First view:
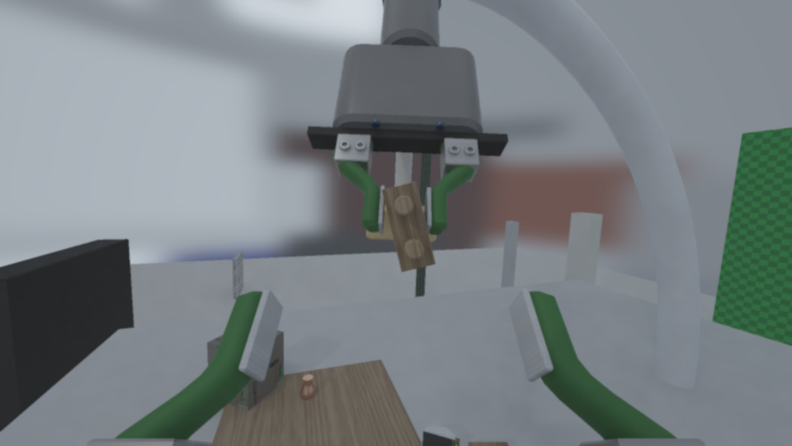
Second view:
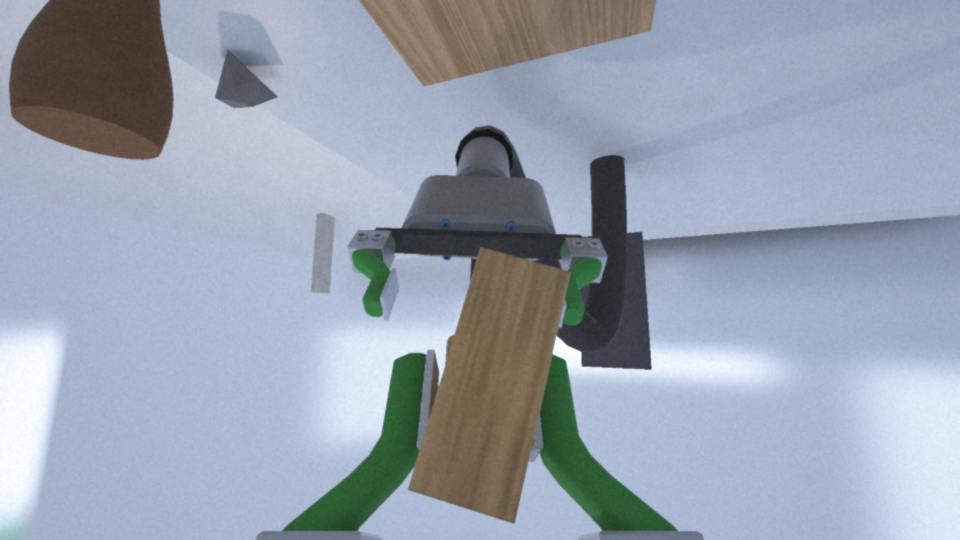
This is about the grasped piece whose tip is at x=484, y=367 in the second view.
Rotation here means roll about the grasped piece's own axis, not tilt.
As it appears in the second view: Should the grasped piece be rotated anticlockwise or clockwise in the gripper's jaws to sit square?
anticlockwise
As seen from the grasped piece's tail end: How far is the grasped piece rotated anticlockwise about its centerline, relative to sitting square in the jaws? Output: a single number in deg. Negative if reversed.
-16
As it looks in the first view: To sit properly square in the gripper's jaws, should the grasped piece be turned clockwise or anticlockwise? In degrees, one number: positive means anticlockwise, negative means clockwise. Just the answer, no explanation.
-16
